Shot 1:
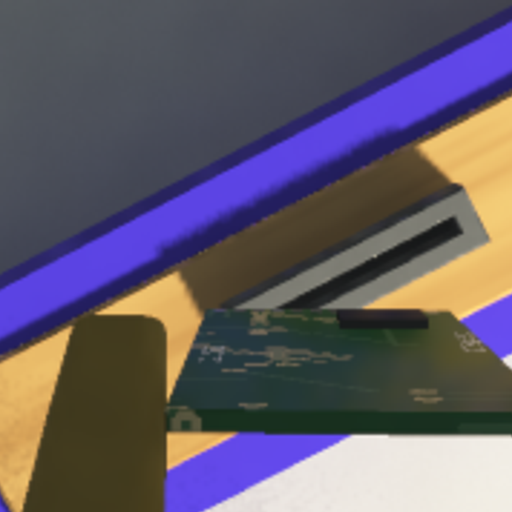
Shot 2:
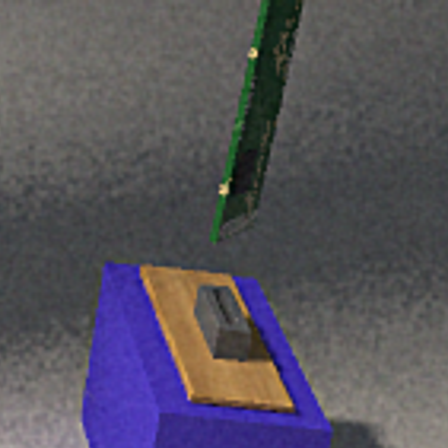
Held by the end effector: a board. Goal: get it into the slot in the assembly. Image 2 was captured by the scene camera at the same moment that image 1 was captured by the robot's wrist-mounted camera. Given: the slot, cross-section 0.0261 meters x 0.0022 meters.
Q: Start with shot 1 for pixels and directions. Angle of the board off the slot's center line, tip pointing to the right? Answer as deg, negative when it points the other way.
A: 4

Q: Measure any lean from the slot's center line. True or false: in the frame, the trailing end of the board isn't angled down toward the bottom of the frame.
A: True

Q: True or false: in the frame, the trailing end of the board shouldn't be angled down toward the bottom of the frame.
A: False

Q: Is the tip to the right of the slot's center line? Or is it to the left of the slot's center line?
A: Left

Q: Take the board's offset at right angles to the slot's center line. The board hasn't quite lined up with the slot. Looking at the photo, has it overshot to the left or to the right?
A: It has overshot to the left.

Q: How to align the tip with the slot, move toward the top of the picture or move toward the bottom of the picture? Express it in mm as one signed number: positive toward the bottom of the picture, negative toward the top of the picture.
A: -2.7

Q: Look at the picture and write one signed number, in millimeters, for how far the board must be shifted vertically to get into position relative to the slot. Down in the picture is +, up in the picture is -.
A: -2.7 mm

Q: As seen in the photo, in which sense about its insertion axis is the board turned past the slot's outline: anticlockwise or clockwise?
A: clockwise
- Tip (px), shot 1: (327, 316)
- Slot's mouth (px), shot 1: (356, 276)
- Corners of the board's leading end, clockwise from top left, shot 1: (206, 308), (448, 309), (448, 324), (206, 322)
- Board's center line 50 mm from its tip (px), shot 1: (348, 383)
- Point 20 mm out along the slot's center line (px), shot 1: (378, 297)
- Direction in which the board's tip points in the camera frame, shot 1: [0.06, -0.09, 0.99]
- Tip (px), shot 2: (231, 234)
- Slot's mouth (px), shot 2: (225, 306)
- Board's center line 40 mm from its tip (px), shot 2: (272, 49)
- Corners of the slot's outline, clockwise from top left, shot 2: (211, 287), (221, 288), (238, 325), (228, 324)
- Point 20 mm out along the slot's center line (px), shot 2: (240, 216)
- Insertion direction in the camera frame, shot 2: [-0.14, 0.90, 0.42]
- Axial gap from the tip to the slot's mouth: 14.4 mm
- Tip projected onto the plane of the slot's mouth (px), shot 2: (220, 298)
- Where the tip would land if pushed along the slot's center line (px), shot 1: (315, 300)
